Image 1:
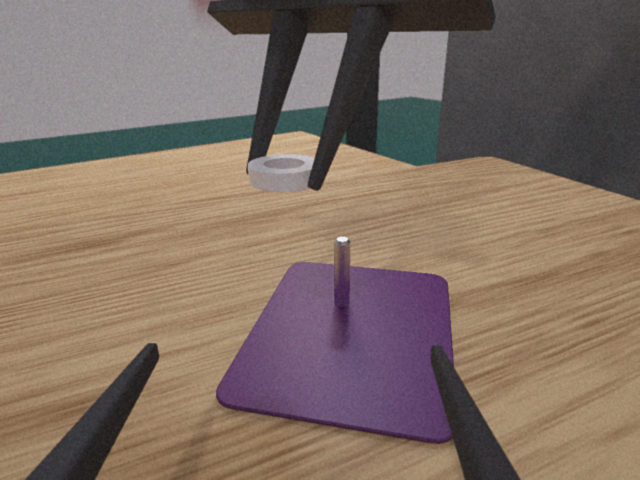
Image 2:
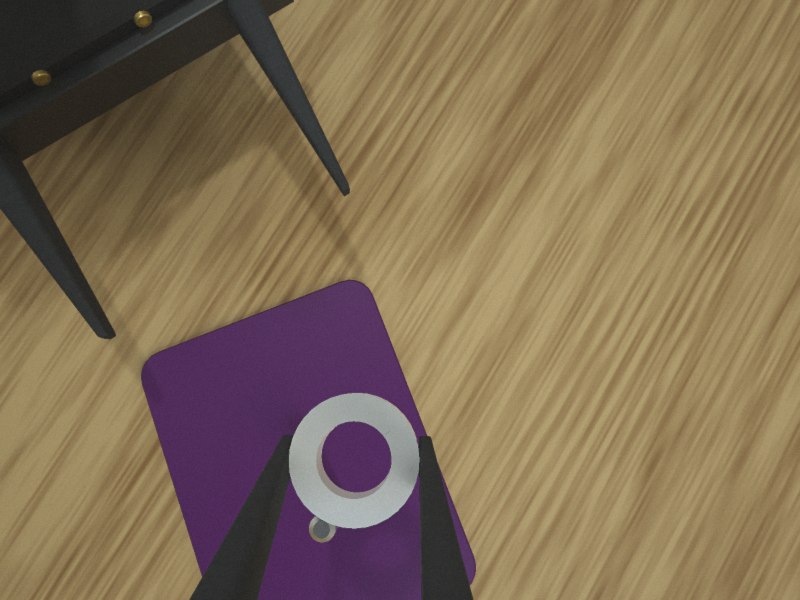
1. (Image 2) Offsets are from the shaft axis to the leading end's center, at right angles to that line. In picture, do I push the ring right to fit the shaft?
No

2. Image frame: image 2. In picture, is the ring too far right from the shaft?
Yes

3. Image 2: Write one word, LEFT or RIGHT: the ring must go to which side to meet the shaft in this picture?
LEFT

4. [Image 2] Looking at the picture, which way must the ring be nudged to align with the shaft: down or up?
Down
